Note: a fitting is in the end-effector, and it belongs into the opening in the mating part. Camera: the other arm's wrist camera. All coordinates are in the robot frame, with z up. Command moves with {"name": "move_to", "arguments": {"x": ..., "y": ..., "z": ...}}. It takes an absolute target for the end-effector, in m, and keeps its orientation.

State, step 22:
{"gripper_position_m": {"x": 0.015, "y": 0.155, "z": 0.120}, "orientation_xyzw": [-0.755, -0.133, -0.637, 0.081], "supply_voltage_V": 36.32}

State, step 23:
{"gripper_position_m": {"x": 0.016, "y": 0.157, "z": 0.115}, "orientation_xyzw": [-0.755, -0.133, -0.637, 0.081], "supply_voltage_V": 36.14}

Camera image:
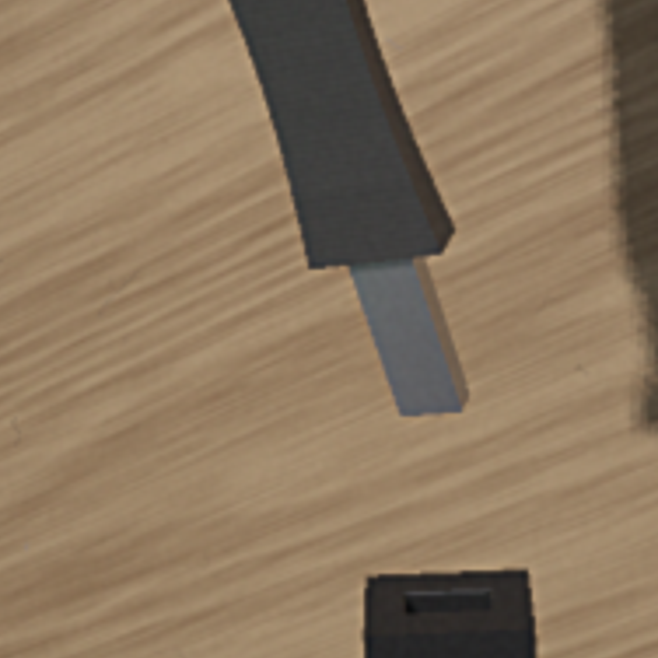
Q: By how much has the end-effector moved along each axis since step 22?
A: {"x": 0.001, "y": 0.002, "z": -0.005}
